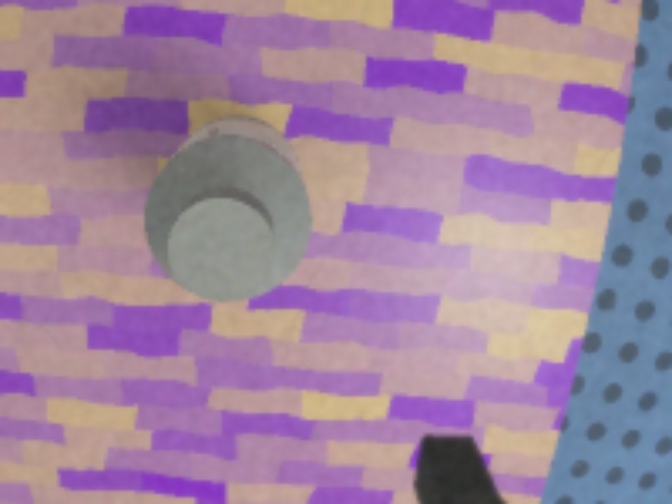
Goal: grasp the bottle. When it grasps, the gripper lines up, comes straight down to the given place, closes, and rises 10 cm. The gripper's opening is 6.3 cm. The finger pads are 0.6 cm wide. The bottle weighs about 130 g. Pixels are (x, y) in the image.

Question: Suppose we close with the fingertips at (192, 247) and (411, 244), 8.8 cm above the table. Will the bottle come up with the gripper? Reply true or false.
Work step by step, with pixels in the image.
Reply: Way in: a finger hits the bottle at (181, 253).
Answer: false
